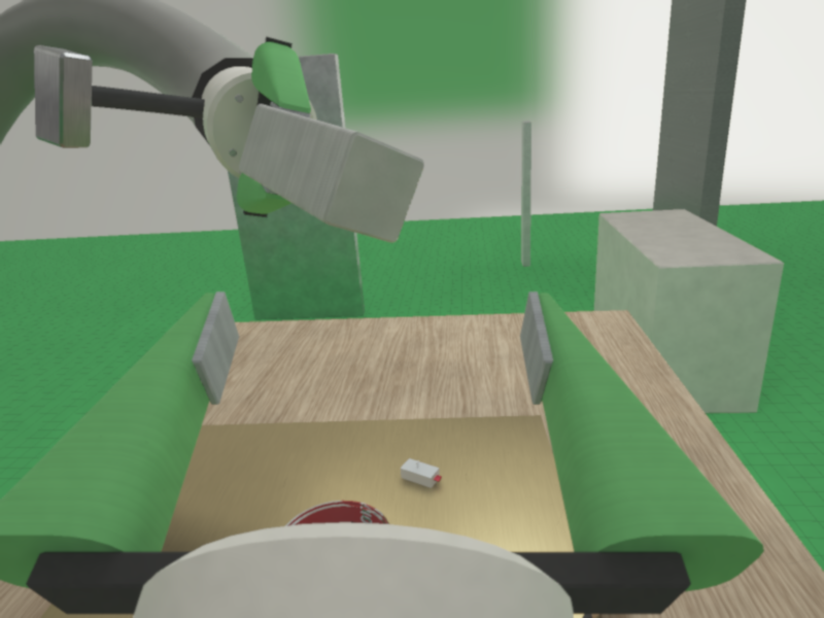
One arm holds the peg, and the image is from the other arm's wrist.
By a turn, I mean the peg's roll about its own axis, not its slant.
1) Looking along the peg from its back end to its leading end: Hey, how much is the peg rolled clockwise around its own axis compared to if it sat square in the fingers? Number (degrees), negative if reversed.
-10.8
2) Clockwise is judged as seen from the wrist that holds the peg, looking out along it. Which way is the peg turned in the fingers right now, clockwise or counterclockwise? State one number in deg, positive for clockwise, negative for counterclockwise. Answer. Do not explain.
-10.8
